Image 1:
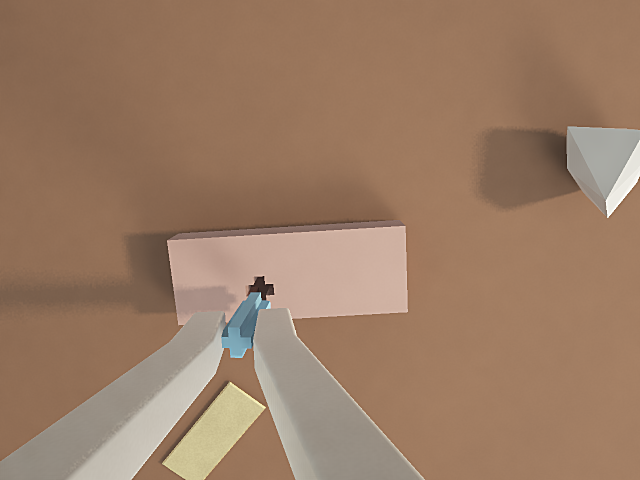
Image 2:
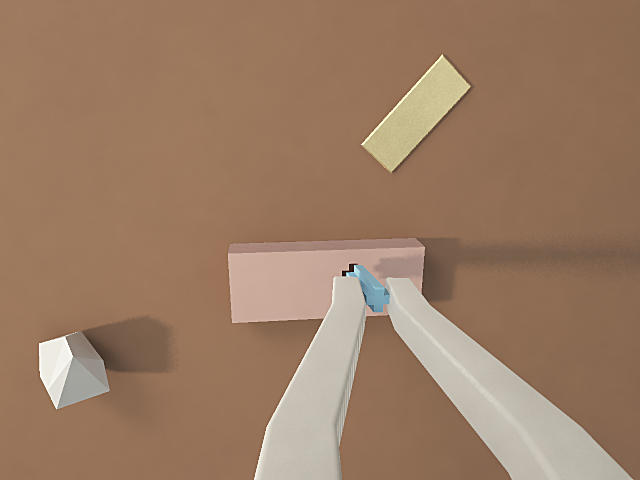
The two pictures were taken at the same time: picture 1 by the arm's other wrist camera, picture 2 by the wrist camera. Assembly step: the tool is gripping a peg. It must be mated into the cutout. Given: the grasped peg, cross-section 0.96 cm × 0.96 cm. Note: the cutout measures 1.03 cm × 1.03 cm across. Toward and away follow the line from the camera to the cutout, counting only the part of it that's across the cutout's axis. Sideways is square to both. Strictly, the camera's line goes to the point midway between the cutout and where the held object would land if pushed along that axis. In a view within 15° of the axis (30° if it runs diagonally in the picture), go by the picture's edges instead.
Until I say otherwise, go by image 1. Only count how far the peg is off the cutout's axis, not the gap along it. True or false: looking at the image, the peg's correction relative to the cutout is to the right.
False
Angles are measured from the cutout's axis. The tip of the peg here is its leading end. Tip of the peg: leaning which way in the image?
Right
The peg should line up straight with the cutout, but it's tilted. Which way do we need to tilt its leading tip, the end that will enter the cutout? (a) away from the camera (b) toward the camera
a
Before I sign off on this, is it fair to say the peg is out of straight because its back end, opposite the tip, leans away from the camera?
Yes
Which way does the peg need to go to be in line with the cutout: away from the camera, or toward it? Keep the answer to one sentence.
It needs to go toward the camera.
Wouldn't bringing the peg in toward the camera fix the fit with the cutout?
Yes
